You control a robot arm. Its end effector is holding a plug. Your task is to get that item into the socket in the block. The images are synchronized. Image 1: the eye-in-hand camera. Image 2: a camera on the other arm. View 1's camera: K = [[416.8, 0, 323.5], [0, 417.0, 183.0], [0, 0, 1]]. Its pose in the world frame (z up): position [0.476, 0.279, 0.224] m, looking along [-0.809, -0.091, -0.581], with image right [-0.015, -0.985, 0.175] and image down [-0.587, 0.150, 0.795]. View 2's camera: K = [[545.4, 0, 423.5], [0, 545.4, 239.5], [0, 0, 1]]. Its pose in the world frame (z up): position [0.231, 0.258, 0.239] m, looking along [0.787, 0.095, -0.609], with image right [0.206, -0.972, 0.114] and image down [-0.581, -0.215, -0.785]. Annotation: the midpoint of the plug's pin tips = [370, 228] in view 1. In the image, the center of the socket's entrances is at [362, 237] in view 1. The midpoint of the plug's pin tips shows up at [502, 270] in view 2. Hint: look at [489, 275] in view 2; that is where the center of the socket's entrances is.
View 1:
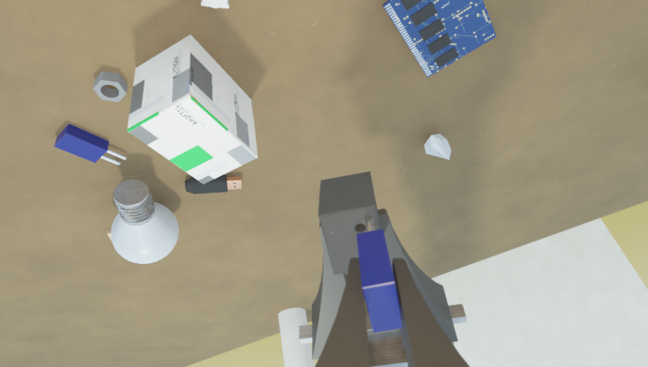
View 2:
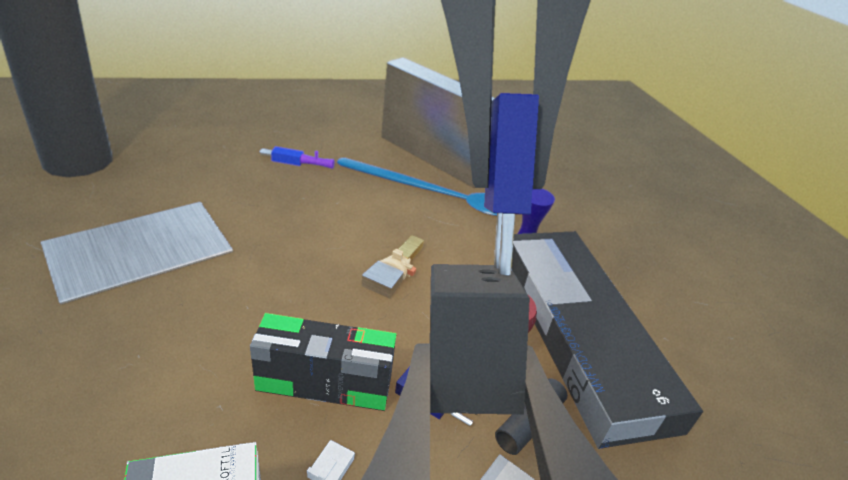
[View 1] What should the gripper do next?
Tilt the plug's rear end 3 degrees farther from the camera, pivoting on its tip. Shift the plug 0.0033 m left and 0.0042 m farther from the camera. Then slide it straight in.
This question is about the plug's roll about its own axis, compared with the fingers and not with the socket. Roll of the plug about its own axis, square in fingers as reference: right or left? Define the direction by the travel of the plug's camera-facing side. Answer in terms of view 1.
Left
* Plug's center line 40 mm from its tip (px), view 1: [382, 301]
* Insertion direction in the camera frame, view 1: [0.03, -0.48, 0.88]
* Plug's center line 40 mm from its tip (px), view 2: [512, 110]
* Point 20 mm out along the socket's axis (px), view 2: [492, 195]
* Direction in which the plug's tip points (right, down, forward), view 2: [-0.04, 0.99, 0.13]
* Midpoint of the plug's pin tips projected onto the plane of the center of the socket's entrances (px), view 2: [502, 272]
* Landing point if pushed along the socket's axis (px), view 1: [370, 227]
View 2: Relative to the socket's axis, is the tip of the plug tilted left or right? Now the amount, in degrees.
Left, 1 degree
